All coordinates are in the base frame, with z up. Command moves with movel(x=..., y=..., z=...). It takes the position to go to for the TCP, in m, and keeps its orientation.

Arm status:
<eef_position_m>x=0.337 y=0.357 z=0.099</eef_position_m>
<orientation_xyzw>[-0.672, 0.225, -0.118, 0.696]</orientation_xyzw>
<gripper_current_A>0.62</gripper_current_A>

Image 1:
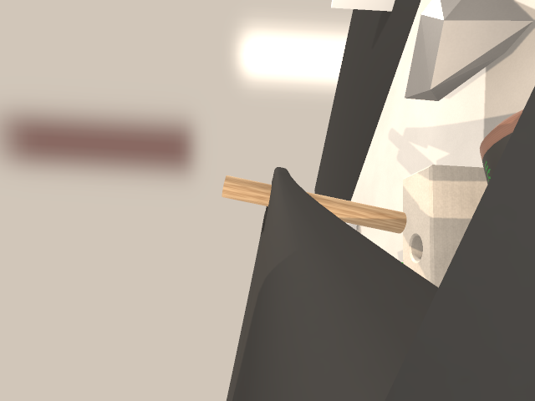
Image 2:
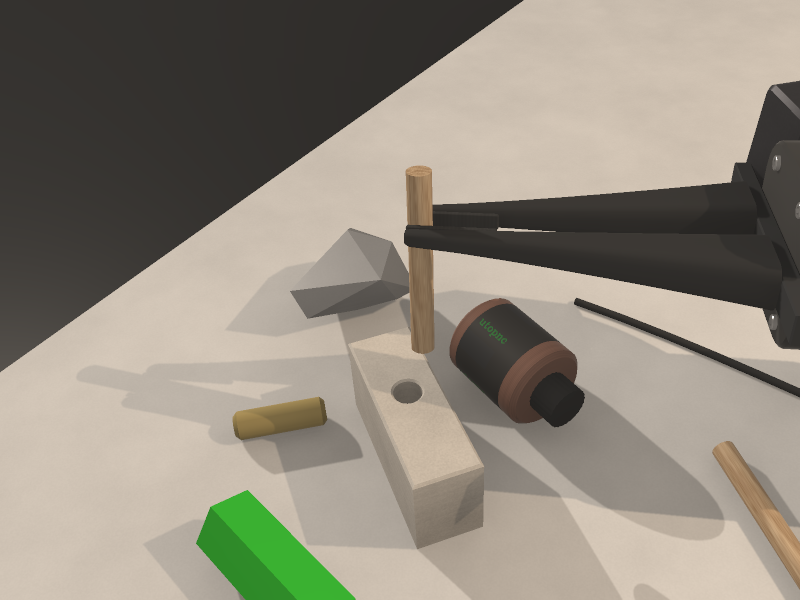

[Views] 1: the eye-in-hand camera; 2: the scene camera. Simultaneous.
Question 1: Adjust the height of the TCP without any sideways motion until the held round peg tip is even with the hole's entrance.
movel(x=0.337, y=0.357, z=0.088)
